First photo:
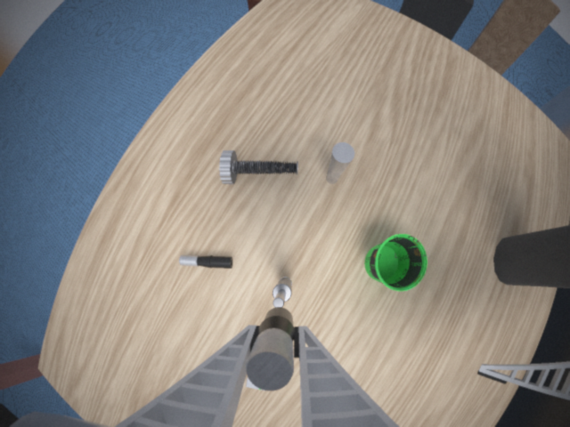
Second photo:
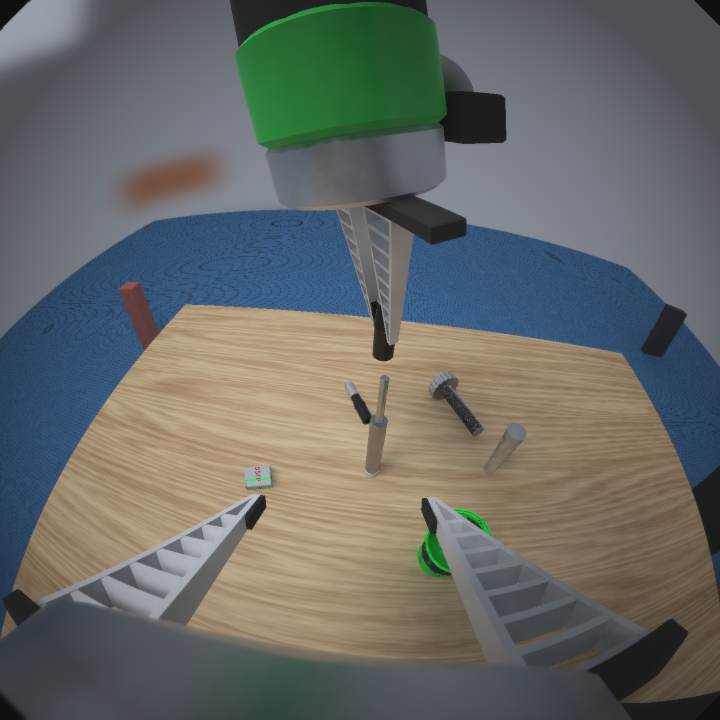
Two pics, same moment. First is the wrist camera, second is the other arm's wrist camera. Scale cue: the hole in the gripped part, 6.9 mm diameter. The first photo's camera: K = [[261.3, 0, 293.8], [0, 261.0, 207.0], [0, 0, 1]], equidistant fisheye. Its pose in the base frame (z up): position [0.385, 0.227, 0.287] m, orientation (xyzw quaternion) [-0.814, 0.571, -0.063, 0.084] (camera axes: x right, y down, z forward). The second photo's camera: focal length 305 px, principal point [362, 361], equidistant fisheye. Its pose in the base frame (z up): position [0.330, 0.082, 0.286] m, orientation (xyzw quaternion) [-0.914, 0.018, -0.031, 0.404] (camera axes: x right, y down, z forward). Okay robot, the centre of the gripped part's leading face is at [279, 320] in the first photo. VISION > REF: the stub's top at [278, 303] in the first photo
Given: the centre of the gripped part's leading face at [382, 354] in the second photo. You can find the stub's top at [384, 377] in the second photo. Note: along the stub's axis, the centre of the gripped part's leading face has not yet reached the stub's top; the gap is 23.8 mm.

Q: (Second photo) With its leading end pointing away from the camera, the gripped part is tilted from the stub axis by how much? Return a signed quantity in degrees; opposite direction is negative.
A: 1
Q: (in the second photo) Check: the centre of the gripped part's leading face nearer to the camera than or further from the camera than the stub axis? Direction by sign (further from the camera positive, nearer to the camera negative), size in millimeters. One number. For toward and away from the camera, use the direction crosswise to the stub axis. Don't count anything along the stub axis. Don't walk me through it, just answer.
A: -3.7
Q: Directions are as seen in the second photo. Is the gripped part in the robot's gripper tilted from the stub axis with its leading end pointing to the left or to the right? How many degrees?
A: 0°
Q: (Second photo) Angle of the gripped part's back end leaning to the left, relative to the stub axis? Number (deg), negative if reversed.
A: 0
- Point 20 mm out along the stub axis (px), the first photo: [276, 309]
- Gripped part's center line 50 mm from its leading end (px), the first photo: [271, 358]
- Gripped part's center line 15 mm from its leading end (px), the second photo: [384, 335]
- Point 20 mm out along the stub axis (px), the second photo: [387, 355]
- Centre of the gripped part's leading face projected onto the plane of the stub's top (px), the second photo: [379, 381]
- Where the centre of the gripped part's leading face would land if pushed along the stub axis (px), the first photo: [281, 311]
